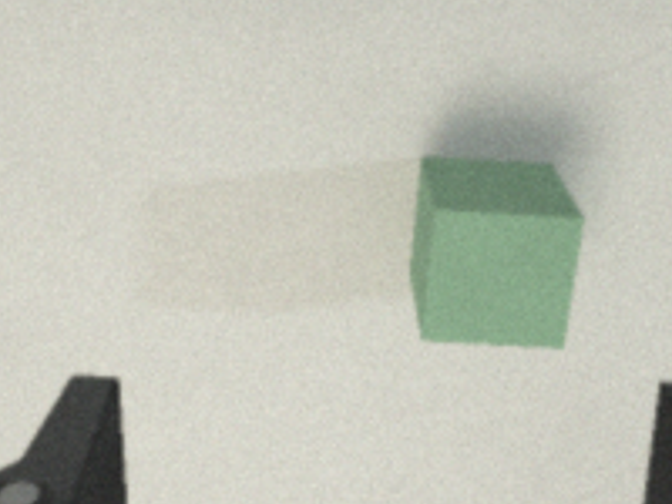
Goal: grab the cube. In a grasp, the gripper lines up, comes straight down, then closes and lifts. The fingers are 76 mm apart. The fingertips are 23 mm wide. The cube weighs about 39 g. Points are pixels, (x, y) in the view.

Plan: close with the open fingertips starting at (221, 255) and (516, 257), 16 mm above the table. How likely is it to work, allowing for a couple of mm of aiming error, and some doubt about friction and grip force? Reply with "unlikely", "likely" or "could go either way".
unlikely
